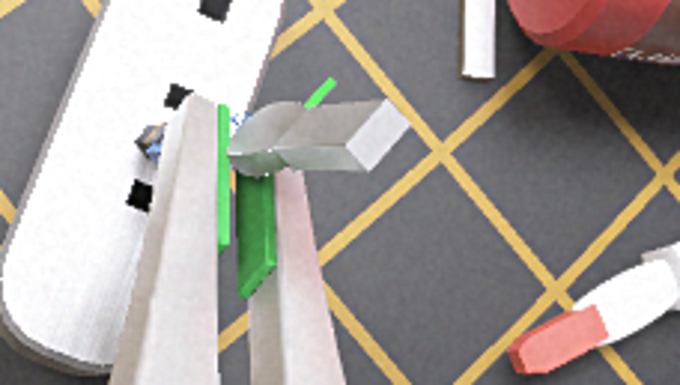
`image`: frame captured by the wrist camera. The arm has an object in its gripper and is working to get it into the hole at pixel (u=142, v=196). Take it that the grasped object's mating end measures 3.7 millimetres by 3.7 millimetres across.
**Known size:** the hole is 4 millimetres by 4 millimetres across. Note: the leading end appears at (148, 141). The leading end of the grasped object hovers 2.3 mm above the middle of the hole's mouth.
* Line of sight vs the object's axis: 16°
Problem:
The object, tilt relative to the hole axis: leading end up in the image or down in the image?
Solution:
Up
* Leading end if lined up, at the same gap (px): (145, 194)
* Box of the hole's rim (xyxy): [125, 179, 159, 213]
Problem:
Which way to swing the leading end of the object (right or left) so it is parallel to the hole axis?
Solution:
Right
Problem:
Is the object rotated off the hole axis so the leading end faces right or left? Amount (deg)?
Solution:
Left, 7°
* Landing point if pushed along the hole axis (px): (146, 144)
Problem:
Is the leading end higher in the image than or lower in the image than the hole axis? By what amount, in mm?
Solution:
Higher, 7.8 mm
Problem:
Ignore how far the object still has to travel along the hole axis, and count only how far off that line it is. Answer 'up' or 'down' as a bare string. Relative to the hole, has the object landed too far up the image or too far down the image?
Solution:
up
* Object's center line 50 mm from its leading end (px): (273, 138)
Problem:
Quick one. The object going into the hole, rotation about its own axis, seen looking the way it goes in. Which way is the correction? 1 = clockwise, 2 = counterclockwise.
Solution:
2
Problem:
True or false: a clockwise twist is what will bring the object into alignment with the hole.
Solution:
False
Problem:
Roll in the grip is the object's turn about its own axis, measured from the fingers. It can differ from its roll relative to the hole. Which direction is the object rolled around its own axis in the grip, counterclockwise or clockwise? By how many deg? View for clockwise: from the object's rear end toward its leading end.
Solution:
Hard to tell from this view: probably between 45° clockwise and 17° clockwise. A closer look or another angle would help.
